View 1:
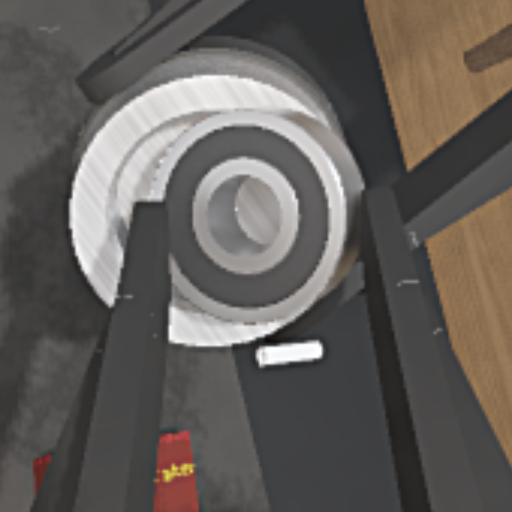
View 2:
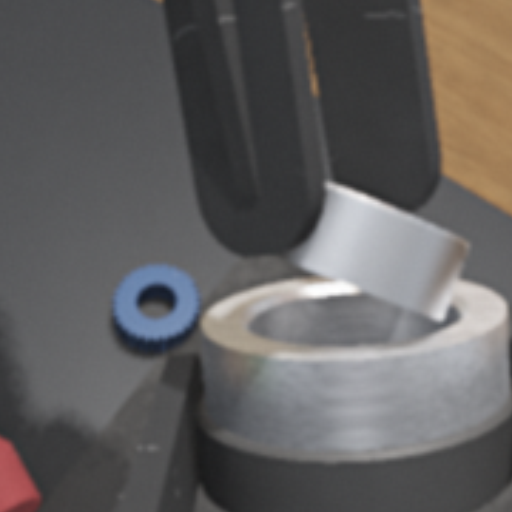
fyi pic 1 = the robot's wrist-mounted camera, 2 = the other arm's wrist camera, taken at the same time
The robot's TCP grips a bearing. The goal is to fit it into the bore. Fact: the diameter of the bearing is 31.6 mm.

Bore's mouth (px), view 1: [213, 213]
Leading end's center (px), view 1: [270, 207]
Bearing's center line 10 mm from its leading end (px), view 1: [247, 214]
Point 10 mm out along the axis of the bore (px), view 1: [214, 236]
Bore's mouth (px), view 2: [355, 311]
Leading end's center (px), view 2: [338, 279]
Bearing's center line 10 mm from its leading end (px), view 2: [364, 214]
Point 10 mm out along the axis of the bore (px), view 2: [352, 246]
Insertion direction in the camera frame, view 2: [0.04, 1.00, 0.08]
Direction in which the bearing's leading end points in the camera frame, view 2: [-0.36, 0.92, -0.16]
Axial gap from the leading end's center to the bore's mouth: 7.4 mm
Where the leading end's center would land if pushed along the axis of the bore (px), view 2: [341, 329]
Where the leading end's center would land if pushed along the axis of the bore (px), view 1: [268, 191]
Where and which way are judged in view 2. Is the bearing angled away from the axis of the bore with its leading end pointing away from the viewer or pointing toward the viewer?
Toward
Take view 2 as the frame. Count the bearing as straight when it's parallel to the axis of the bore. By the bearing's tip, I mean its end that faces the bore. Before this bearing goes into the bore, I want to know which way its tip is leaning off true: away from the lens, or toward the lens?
Toward the lens
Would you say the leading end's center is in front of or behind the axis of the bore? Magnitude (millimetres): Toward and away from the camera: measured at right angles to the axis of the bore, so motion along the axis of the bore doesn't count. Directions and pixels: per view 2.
In front, 9.3 mm
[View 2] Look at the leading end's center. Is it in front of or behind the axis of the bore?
In front
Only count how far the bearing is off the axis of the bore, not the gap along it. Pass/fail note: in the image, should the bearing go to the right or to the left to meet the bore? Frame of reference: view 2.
To the right
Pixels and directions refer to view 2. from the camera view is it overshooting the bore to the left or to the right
to the left
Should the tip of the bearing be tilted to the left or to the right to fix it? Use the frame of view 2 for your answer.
The tip should be tilted to the right.
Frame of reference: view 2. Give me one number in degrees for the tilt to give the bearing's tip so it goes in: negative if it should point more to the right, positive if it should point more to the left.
-24°
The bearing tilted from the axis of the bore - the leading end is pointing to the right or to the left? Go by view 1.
Right
